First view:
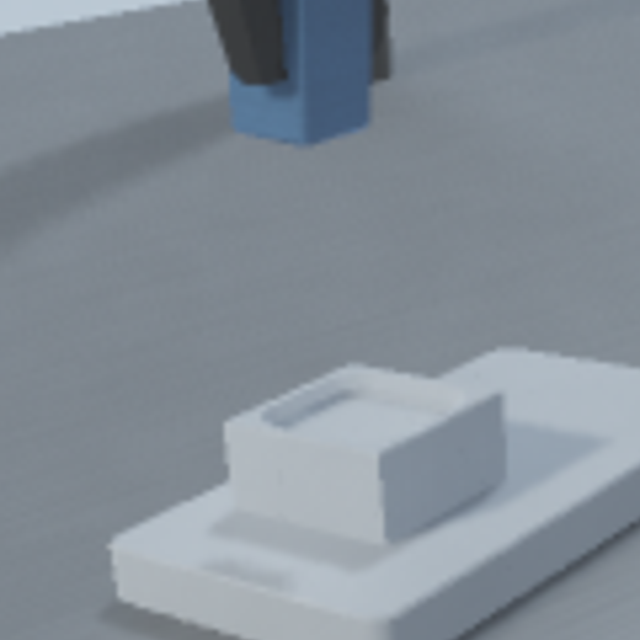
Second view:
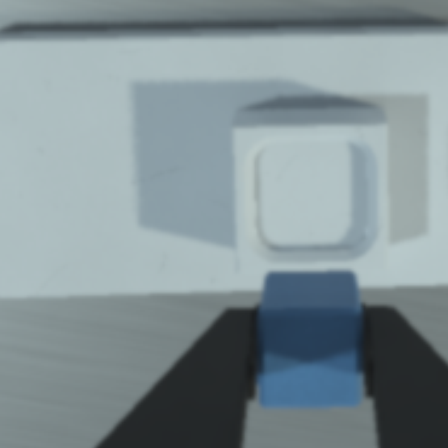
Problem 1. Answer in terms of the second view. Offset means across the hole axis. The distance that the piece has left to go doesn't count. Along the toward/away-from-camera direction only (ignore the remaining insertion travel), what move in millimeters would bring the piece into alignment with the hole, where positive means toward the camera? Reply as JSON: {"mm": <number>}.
{"mm": 6.8}

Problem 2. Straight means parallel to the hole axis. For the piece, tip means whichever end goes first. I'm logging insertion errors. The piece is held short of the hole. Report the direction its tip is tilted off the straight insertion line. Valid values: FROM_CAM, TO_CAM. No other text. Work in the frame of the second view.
FROM_CAM

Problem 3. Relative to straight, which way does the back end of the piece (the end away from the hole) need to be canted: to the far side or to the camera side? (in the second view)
Far side
